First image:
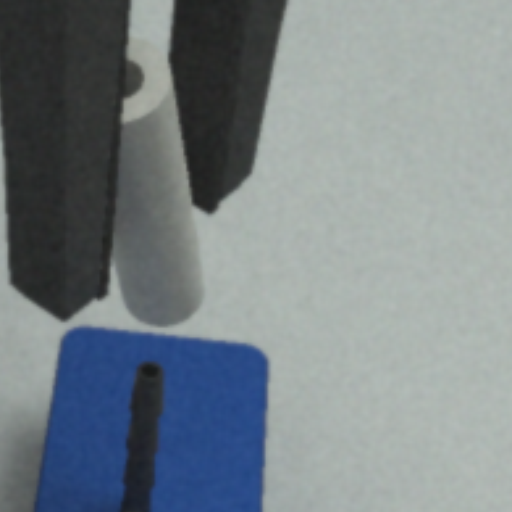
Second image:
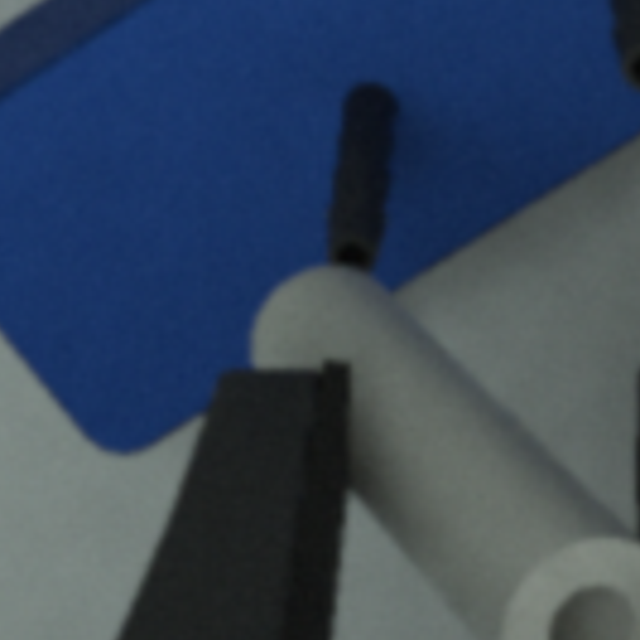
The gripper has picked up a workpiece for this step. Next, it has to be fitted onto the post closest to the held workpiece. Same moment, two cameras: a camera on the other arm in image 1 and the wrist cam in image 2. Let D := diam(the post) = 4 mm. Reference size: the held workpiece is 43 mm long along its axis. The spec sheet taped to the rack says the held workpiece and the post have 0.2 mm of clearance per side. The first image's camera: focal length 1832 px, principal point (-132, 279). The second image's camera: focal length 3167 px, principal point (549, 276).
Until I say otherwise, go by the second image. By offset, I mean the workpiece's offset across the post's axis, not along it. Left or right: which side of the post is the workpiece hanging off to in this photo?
left
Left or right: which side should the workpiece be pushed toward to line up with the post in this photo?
right
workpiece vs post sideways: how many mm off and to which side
1.0 mm, left
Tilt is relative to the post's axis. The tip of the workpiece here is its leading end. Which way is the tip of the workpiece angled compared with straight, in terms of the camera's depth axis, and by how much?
Away from the camera, 7°
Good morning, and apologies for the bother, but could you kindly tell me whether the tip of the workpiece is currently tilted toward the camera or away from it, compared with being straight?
Away
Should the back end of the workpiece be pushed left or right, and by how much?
Left, 20°
